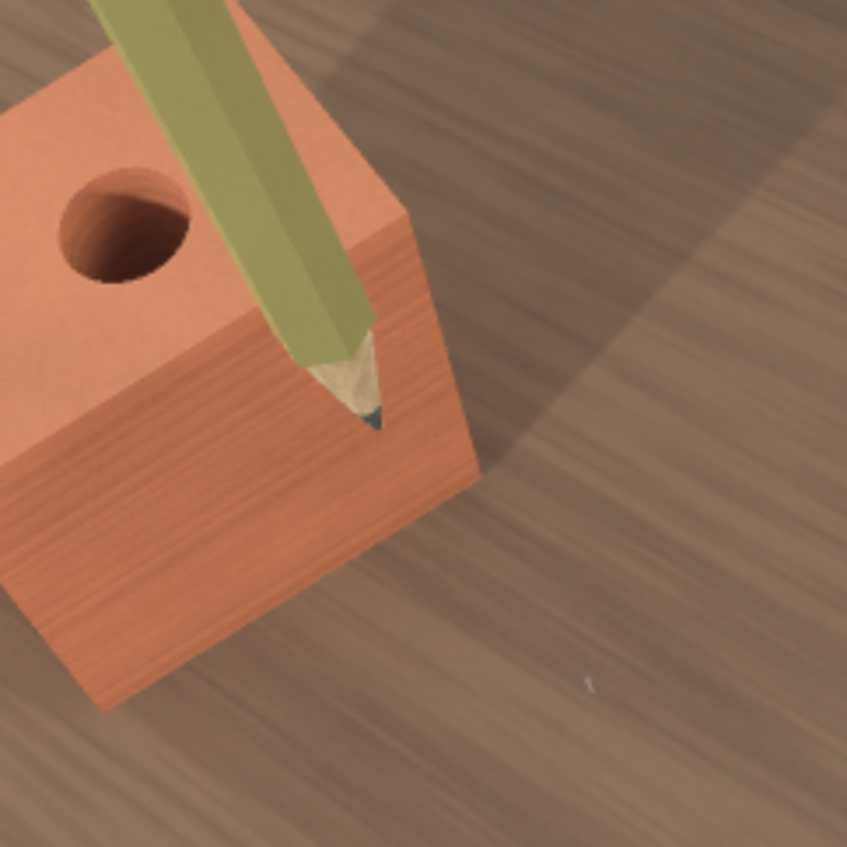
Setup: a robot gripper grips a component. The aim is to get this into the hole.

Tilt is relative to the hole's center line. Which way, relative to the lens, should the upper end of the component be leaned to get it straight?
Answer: Toward the lens
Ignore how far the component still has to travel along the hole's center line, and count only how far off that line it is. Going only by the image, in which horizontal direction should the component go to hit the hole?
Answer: Leftward
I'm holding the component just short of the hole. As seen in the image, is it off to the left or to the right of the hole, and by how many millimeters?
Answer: To the right, 12.0 mm
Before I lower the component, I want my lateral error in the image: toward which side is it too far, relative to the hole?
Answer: The right.
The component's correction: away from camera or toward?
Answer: Away from the camera.
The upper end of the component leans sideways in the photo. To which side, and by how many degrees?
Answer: Left, 4°
